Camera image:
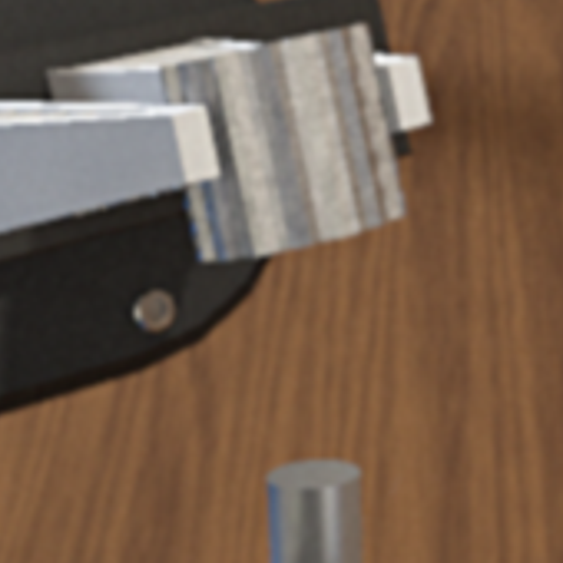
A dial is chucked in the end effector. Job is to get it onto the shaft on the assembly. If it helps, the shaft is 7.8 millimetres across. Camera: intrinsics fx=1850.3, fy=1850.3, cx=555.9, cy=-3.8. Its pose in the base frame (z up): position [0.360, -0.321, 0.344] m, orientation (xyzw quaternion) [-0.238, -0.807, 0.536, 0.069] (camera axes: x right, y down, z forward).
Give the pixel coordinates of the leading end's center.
(303, 234)

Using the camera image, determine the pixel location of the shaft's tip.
(313, 474)

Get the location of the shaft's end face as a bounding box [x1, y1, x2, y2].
[266, 460, 360, 488]

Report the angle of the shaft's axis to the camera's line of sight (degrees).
72.9°

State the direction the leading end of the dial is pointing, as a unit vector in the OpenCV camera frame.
[0.20, 0.98, 0.01]

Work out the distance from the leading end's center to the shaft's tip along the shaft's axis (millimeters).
20.9 mm

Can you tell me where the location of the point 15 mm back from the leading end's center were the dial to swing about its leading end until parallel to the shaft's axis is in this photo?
(297, 50)

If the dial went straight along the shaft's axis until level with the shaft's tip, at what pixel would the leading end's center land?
(311, 488)

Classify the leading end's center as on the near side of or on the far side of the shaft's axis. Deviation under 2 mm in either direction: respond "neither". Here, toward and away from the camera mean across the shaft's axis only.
Near side

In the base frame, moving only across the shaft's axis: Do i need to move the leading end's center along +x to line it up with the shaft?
No

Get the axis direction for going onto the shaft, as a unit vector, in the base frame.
[0.27, 0.28, -0.92]

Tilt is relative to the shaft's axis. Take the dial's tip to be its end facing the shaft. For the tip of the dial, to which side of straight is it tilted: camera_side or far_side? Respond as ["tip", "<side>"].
["tip", "camera_side"]

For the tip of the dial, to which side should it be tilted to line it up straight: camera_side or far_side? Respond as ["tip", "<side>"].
["tip", "far_side"]

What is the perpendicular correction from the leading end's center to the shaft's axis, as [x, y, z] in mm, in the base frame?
[-1.2, -3.3, -1.4]

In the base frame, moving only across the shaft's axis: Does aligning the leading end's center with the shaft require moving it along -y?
Yes

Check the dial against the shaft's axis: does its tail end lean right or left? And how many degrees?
Left, 10.0°

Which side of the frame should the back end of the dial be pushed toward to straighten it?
Right

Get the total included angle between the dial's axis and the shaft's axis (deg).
10.7°
